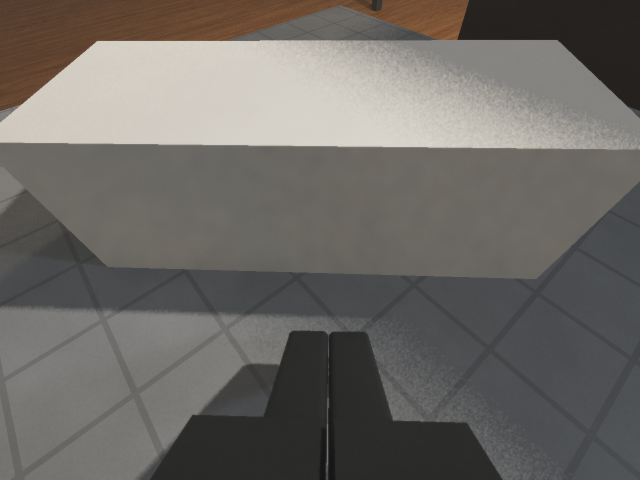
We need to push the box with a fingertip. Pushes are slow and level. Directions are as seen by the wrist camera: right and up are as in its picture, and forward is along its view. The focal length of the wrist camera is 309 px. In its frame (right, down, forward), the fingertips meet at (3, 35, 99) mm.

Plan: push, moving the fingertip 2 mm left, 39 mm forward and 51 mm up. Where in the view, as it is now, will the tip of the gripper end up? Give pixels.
(321, 204)

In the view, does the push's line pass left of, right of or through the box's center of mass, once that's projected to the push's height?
Through it

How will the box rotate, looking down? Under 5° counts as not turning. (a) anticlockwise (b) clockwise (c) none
c
